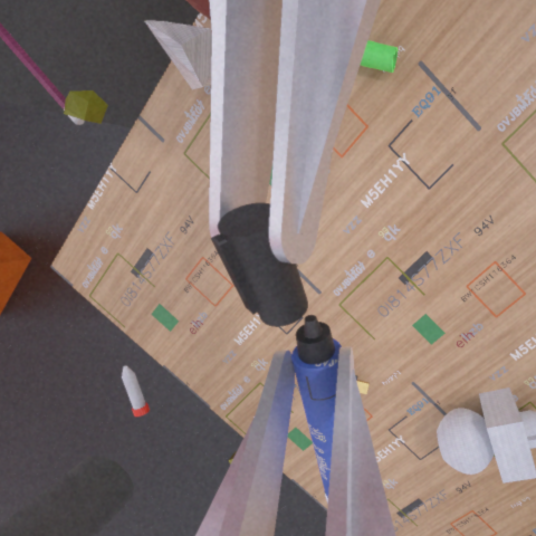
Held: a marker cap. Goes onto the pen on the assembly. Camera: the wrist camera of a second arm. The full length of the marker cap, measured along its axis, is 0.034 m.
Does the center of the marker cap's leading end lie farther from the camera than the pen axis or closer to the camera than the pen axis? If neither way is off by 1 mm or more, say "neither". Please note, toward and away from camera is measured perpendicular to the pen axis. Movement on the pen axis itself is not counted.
Farther
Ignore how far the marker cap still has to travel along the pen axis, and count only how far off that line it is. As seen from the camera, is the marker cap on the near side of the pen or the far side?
far
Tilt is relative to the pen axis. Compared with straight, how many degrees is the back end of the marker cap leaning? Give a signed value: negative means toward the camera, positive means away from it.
-8.5°
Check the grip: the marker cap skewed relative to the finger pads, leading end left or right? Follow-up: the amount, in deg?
1.8° left
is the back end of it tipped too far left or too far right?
left
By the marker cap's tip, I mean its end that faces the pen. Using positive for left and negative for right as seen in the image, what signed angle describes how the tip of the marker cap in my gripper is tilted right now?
-5.4°
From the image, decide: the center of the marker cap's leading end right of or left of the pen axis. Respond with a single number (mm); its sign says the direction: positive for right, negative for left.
-7.4
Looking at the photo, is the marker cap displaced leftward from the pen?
Yes
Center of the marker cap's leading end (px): [284, 308]
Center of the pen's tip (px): [310, 318]
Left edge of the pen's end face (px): [304, 319]
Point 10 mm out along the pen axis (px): [305, 292]
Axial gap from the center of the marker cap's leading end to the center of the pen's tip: 1.5 mm
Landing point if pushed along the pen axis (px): [285, 312]
